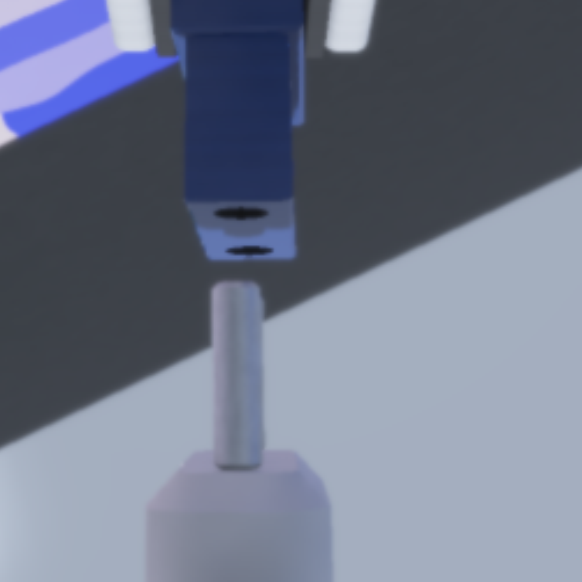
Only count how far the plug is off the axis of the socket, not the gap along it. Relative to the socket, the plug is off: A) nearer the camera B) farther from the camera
A

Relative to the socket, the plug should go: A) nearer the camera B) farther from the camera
B

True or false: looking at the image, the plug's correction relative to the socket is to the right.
True

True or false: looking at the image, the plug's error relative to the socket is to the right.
False

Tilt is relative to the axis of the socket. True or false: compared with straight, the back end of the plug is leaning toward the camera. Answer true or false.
false

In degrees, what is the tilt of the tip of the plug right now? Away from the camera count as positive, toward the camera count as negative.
-6.0°

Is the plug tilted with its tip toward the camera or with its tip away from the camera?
It's tilted 6.0° with its tip toward the camera.
